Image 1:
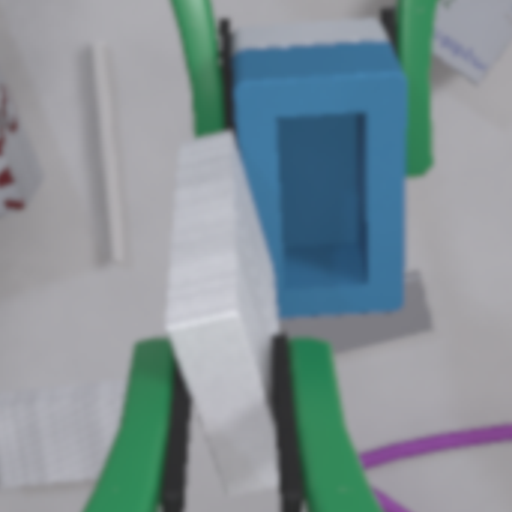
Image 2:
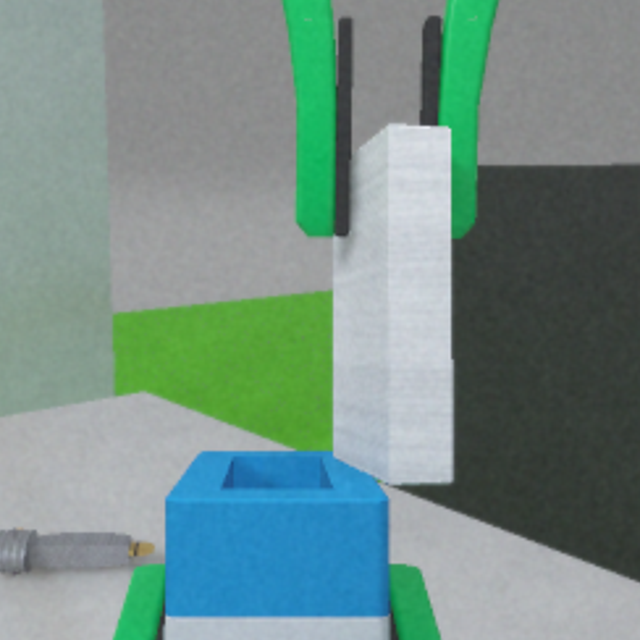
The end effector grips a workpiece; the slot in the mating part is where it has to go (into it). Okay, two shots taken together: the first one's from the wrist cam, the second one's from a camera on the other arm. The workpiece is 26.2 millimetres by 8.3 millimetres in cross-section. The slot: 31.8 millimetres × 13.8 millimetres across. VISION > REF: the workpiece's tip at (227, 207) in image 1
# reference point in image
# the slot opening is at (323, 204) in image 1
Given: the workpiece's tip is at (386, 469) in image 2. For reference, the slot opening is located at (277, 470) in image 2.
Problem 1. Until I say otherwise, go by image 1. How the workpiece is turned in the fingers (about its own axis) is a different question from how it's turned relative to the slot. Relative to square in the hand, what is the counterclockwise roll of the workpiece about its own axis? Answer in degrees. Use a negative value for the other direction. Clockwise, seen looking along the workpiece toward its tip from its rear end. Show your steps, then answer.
Across its tip, its midline runs from (202, 212) to (252, 200)
Square in the fingers, that would run from (201, 207) to (253, 206)
So it's rolled about 15° counterclockwise
Answer: 15
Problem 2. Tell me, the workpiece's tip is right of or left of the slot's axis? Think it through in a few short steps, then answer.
Tip at (227, 207), slot at (323, 204)
Gap along the axis ≈ 0.2 mm
Pushed straight in, it lands at (227, 206)
Its miss has a component of 96.0 px left
Scale that way ≈ 6.3 px/mm
Offset = 96.0 / 6.3 = 15.2 mm
Answer: Left
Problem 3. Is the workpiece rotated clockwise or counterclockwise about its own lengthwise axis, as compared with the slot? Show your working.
Across its tip, its midline runs from (202, 212) to (252, 200)
Matched to the slot, that would run from (201, 208) to (253, 205)
So it's rolled about 11° counterclockwise
Answer: Counterclockwise
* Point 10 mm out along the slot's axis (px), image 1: (330, 239)
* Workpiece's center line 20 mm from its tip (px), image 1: (229, 282)
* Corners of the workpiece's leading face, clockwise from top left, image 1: (179, 142), (231, 129), (272, 267), (223, 279)
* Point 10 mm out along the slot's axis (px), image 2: (277, 398)
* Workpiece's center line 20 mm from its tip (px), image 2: (386, 326)
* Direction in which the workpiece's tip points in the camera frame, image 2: [0.00, 1.00, -0.02]
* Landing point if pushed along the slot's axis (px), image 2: (386, 471)
